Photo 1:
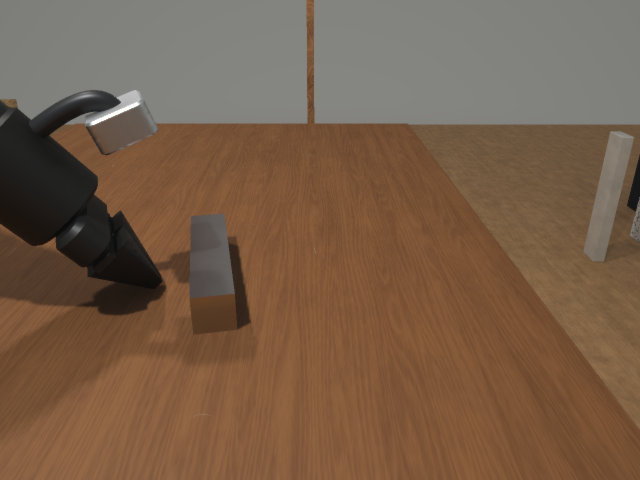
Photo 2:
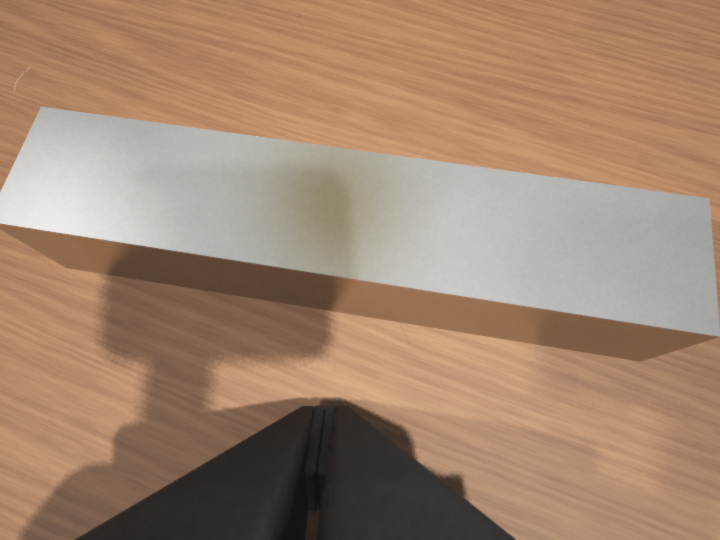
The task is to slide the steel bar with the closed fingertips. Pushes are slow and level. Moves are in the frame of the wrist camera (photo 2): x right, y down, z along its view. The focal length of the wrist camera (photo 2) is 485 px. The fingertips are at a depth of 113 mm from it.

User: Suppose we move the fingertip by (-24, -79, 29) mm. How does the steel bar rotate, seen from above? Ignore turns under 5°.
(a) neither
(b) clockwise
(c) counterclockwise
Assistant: b

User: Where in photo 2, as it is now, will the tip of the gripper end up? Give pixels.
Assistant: (249, 121)

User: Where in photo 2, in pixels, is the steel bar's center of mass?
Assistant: (348, 237)

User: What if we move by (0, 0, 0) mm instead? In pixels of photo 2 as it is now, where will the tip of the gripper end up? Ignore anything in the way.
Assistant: (324, 421)

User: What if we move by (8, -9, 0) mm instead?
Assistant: (358, 383)

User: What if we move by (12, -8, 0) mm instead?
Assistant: (377, 388)
